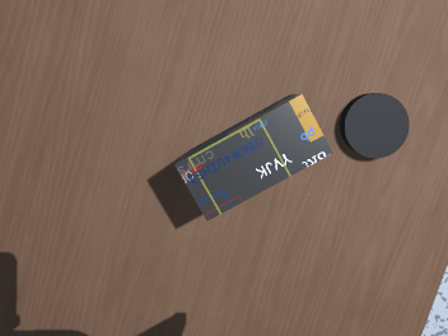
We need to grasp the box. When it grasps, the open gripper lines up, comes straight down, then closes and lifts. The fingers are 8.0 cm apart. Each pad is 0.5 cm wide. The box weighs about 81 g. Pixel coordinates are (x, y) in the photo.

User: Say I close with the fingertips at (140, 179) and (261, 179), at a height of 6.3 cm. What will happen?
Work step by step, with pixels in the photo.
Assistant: Way in: a finger hits the box at (263, 190).
Answer: A finger hits the box on the way in.
